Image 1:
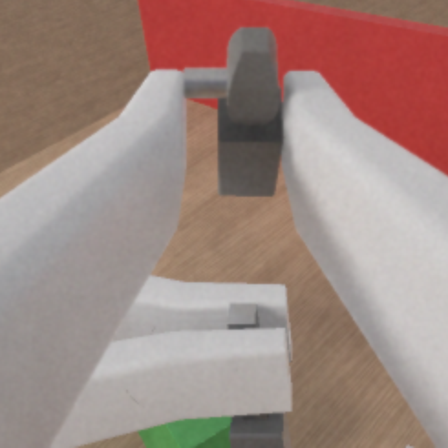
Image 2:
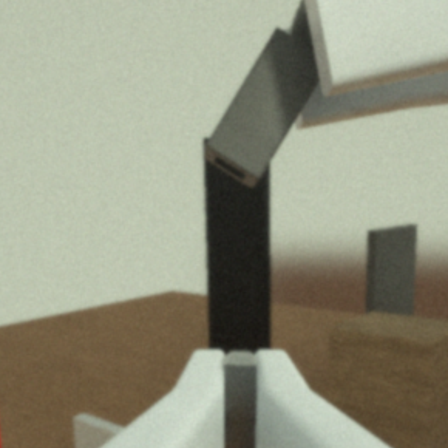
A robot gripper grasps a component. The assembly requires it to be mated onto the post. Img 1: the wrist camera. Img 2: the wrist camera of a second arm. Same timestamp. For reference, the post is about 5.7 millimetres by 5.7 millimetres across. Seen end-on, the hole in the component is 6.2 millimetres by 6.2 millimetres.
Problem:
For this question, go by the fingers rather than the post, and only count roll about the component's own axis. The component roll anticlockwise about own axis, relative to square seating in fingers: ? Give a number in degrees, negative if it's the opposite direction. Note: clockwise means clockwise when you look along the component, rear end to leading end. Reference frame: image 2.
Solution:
0
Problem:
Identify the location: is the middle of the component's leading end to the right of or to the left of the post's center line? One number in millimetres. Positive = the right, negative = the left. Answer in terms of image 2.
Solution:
-2.1
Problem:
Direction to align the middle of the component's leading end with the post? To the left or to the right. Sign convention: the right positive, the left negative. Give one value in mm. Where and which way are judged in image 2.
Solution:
2.1
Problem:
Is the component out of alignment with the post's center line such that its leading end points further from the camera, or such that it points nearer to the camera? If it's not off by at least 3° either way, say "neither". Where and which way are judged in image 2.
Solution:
Nearer
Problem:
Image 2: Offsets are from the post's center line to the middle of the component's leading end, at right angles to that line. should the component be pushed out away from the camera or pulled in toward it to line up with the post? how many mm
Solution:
pulled in toward the camera, 4.8 mm
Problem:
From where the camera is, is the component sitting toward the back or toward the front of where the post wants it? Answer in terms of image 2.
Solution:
back
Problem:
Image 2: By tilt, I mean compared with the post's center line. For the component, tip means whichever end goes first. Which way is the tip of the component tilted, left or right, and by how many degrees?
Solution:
Left, 31 degrees
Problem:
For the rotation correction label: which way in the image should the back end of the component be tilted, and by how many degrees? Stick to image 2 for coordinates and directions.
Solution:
Left, 31°
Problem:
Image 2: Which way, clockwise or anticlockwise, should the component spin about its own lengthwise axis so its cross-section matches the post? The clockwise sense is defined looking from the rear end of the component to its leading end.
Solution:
Clockwise
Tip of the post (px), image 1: (241, 308)
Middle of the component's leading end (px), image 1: (246, 170)
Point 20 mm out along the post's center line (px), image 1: (229, 231)
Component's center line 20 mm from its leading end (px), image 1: (249, 121)
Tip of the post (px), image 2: (240, 353)
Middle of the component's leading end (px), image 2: (229, 168)
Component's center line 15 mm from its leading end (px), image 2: (273, 95)
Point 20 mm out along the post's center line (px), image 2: (241, 242)
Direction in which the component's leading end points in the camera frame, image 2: [-0.52, 0.85, 0.03]
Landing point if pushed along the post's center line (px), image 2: (229, 346)
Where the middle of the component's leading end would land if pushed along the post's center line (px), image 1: (264, 300)
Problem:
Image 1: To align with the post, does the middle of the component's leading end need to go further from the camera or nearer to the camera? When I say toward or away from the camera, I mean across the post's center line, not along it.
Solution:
Nearer
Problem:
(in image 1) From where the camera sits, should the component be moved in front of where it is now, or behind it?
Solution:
in front
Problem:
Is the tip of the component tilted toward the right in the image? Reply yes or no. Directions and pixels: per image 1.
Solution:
no
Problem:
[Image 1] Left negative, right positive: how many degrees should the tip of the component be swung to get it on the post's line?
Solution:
4°
